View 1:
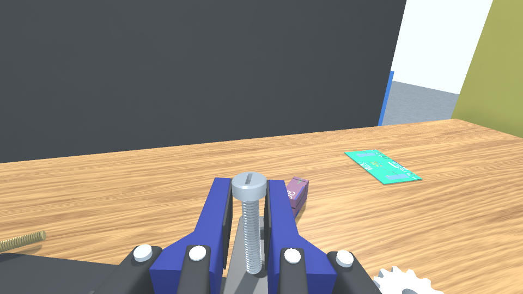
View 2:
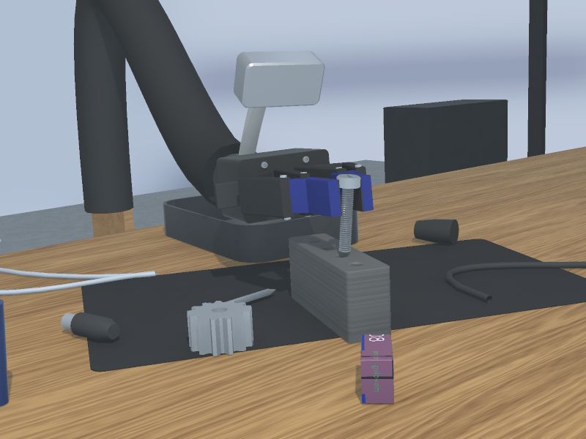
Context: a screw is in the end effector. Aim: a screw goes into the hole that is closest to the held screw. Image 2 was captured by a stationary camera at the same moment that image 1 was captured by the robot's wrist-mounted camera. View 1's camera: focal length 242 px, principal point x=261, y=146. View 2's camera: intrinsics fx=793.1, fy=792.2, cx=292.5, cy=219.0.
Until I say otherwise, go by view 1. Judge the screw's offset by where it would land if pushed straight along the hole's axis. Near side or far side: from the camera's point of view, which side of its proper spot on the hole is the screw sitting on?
Near side

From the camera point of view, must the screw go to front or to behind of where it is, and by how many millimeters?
To behind, 2 mm

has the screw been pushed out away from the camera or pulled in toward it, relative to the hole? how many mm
pulled in toward the camera, 2 mm

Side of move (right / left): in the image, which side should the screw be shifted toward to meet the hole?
Right

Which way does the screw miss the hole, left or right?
left

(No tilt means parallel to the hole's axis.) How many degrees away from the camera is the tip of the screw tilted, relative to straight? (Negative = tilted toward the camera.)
-5°

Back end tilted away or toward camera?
away

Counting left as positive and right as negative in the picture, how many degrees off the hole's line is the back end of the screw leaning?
3°

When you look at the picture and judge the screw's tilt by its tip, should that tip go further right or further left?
The tip should go further left.
